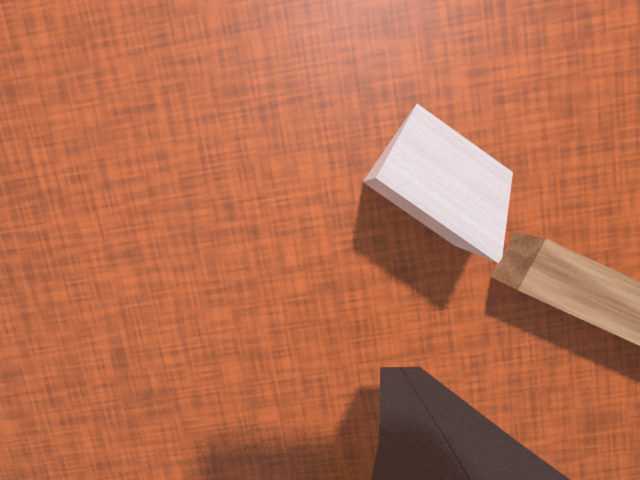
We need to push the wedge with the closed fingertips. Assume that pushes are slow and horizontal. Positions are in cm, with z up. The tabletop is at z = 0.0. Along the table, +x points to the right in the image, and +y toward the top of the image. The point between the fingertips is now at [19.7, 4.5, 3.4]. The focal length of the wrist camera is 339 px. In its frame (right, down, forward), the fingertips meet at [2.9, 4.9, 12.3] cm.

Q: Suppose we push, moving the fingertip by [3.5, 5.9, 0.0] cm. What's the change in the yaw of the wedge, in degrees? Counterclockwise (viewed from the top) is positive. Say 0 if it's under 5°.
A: 34
